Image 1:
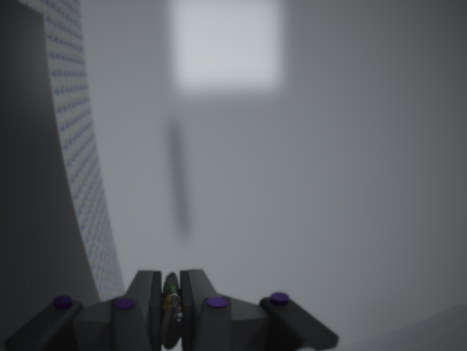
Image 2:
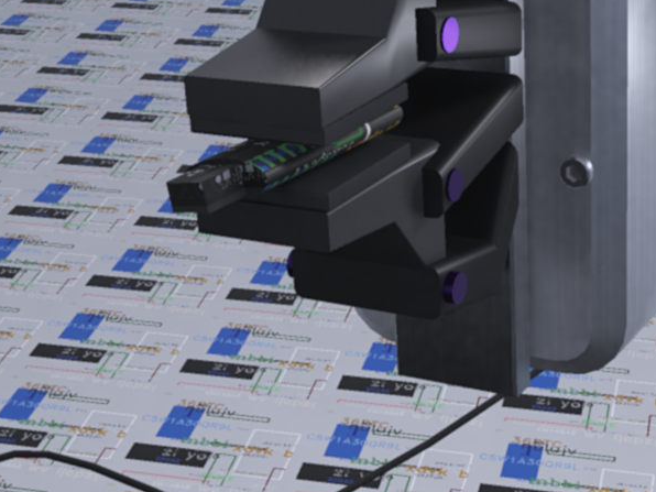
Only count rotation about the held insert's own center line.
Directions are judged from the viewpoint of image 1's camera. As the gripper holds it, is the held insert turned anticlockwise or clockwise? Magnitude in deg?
clockwise, 9°
